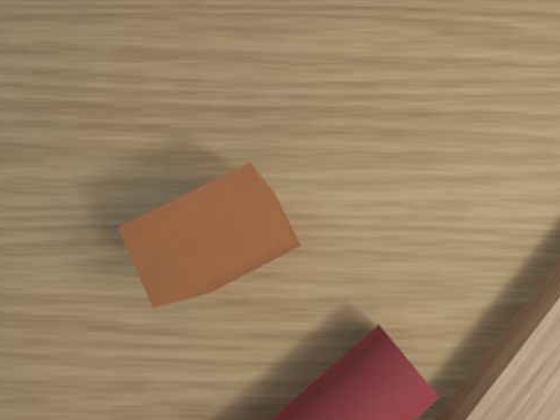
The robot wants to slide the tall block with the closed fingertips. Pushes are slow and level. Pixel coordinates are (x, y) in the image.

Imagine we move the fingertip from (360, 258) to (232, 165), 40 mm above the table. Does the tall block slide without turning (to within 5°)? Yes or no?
No
